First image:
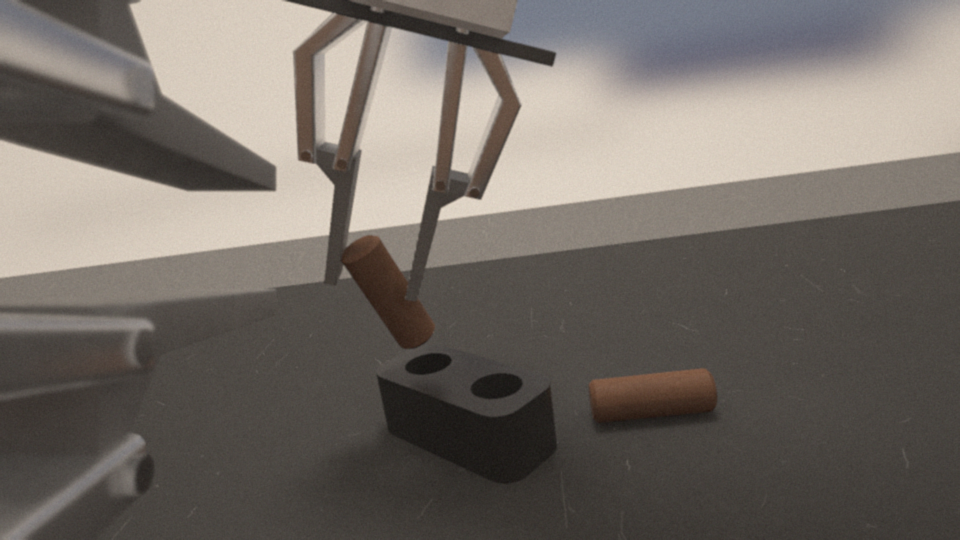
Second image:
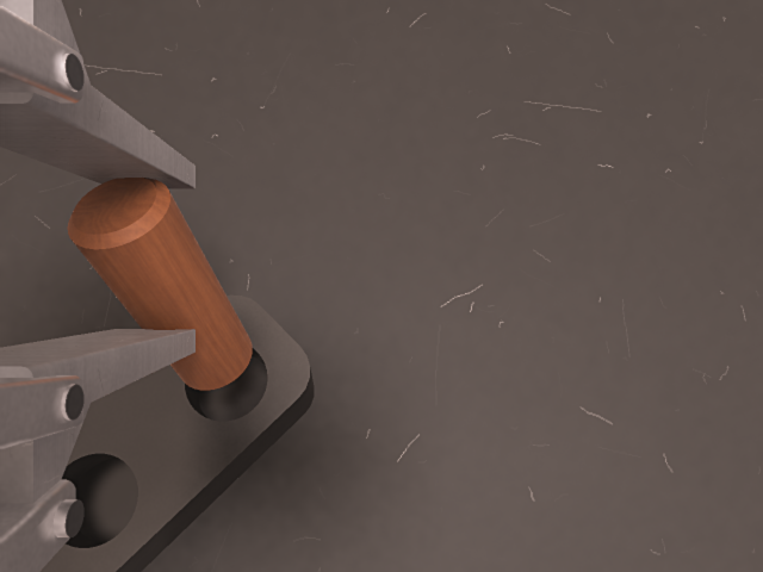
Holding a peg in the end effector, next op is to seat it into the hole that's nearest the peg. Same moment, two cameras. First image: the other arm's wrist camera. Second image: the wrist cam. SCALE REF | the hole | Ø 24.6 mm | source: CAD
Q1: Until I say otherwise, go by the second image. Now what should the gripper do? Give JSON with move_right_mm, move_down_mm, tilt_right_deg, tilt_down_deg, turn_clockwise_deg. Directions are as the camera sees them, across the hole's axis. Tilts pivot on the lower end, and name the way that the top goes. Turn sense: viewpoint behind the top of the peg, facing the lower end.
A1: {"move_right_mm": -0.1, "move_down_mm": 2.5, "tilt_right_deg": 11, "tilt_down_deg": 19, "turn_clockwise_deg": 0}
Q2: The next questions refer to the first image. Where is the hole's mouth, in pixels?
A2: [428, 363]
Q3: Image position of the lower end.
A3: [418, 337]
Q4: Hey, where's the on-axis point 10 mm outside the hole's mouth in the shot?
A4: [425, 346]
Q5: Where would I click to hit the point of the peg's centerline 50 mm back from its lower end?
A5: [367, 260]
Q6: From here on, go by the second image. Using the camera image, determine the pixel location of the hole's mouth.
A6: [226, 380]
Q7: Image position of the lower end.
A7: [217, 360]
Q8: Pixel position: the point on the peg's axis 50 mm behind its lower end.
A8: [135, 235]
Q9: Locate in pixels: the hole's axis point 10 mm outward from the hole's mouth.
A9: [220, 373]
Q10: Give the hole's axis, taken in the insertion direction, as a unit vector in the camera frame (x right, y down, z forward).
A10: [-0.07, 0.35, 0.93]
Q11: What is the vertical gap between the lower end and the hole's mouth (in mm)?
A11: 15 mm
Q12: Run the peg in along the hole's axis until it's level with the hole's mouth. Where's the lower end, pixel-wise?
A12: [227, 371]
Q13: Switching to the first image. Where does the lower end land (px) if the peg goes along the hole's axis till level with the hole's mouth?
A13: [423, 364]
